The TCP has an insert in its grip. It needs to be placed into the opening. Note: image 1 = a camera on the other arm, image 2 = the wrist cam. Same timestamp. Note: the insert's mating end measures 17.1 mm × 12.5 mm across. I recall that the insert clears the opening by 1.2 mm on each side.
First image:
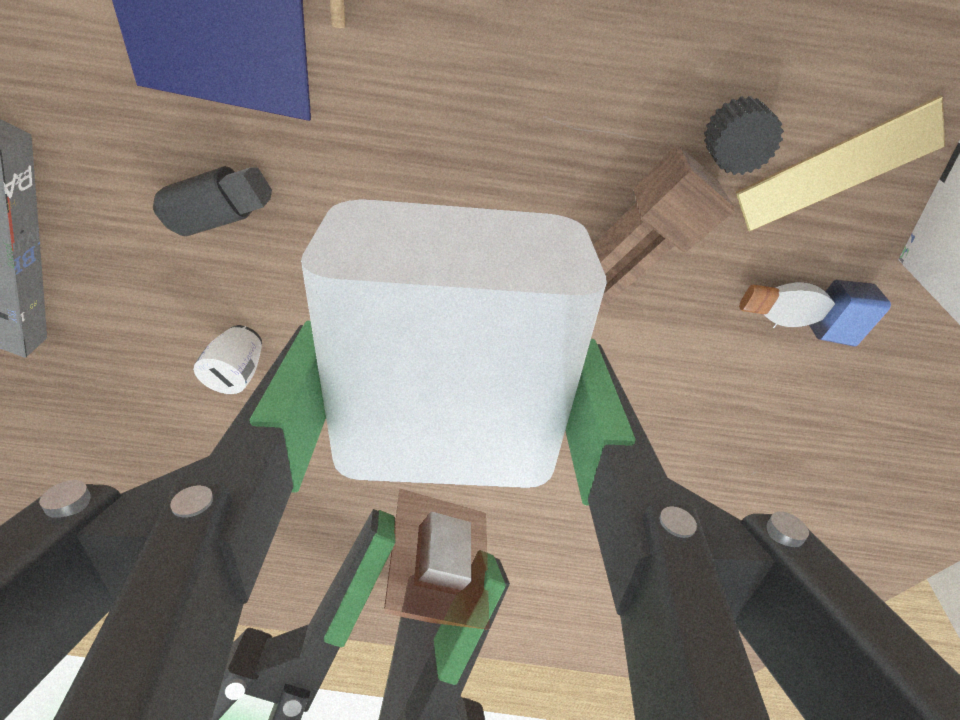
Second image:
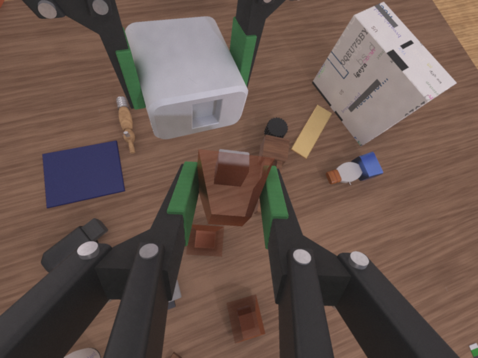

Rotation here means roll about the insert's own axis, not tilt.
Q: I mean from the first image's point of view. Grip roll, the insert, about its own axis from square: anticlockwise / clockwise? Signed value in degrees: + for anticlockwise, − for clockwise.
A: 8

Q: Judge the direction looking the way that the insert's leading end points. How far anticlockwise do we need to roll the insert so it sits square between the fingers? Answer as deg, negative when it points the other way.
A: 8

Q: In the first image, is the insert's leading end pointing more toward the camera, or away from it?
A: Toward
